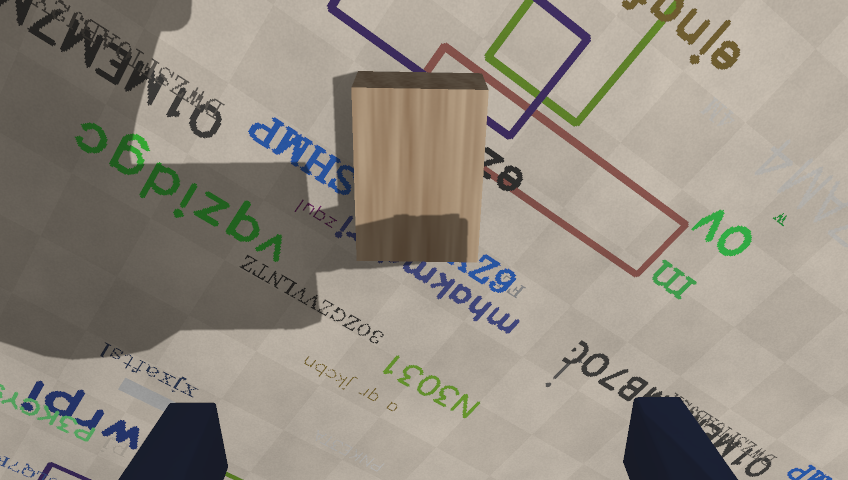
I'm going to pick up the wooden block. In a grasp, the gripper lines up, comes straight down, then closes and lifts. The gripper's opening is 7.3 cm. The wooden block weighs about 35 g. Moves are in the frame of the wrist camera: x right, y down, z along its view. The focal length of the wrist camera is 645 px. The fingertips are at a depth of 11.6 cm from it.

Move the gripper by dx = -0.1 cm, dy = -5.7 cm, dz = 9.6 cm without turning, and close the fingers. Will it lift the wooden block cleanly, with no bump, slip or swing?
Yes

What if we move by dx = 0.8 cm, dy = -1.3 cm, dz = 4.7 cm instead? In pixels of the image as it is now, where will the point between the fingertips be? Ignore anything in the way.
(457, 325)
